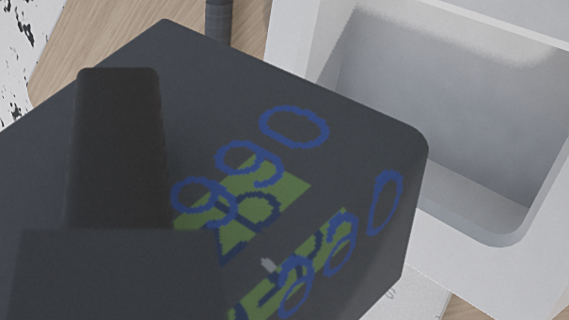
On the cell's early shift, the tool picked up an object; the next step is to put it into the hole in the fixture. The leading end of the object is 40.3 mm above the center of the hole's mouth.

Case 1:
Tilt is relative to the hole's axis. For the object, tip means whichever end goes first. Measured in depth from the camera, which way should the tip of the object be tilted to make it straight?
Away from the camera

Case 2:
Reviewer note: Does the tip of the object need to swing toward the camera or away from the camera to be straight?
The tip needs to swing 9° away from the camera.

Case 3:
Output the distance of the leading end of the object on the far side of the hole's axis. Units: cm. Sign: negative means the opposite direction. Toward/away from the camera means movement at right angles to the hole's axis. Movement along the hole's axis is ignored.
-0.34

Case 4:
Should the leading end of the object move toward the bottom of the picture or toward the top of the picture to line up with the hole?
Down

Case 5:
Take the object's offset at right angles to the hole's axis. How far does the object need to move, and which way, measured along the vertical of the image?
3.8 mm toward the bottom

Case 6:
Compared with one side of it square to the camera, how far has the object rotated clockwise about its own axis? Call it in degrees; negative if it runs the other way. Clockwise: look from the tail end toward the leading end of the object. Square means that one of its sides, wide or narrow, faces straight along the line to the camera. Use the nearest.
-35

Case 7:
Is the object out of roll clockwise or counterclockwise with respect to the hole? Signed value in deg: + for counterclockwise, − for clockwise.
0

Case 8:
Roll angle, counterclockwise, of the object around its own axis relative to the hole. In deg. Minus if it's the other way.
0

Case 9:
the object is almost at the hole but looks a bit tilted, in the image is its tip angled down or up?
its tip is angled up.

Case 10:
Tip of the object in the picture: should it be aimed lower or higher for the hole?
lower

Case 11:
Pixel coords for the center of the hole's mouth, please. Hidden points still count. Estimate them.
(410, 105)

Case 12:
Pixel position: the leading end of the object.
(275, 147)

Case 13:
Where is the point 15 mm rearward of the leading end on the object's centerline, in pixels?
(214, 198)

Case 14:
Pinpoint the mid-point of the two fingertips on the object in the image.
(117, 250)

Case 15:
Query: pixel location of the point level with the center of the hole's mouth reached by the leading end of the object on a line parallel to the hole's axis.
(415, 81)
